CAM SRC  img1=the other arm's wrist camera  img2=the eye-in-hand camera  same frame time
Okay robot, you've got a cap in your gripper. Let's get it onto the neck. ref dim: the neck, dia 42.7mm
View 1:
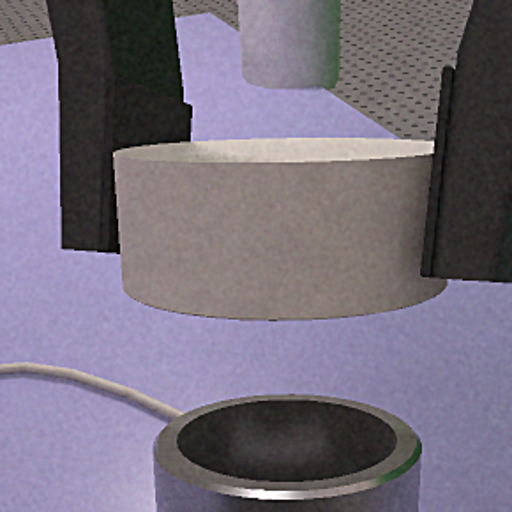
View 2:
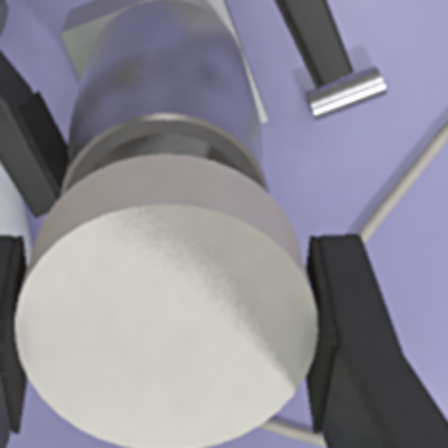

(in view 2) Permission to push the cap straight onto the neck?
Yes. It's lined up and straight, so push it straight on.
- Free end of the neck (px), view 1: [286, 436]
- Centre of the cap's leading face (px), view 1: [283, 281]
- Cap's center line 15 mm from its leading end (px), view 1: [283, 177]
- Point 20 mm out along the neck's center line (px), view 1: [285, 313]
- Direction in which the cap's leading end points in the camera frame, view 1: [0.02, 0.93, 0.36]
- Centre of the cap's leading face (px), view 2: [166, 278]
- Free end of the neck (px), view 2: [165, 214]
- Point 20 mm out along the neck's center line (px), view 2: [165, 264]
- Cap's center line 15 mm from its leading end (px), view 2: [166, 325]
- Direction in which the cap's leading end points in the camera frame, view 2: [0.00, -0.32, 0.95]
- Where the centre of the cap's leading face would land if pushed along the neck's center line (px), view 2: [166, 214]
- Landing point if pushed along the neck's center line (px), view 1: [284, 435]
